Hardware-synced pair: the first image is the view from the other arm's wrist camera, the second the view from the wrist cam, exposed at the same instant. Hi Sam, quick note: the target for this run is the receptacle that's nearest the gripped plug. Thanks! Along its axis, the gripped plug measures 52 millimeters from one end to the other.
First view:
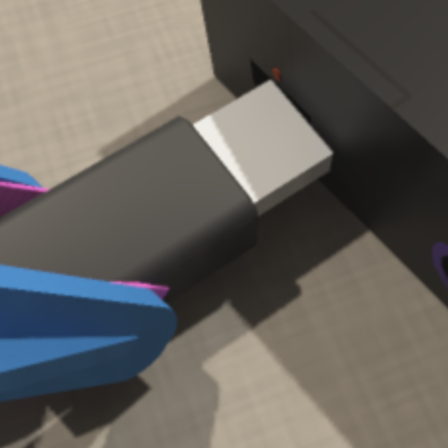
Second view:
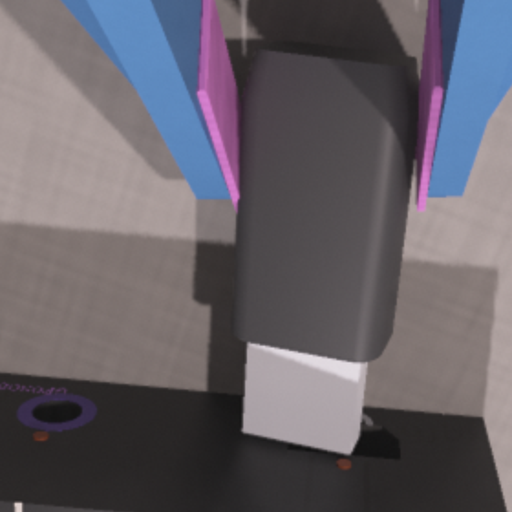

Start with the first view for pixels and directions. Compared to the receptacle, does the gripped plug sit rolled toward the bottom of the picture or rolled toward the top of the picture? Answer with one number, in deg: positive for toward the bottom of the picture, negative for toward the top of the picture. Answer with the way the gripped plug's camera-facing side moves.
+12.9
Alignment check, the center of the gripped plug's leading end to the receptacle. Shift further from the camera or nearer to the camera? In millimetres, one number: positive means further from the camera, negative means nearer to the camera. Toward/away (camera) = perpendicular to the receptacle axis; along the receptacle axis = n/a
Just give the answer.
+3
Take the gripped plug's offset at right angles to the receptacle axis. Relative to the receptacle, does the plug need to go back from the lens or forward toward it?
Back from the lens, 3 mm.
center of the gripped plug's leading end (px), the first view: (300, 130)
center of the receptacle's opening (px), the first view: (281, 106)
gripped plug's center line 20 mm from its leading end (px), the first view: (191, 196)
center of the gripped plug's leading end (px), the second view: (304, 429)
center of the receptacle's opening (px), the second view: (344, 438)
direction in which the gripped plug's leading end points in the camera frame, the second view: [-0.09, 0.91, 0.41]
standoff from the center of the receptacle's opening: 1 mm
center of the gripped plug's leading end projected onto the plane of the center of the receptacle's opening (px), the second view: (304, 434)
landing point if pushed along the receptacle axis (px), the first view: (304, 128)
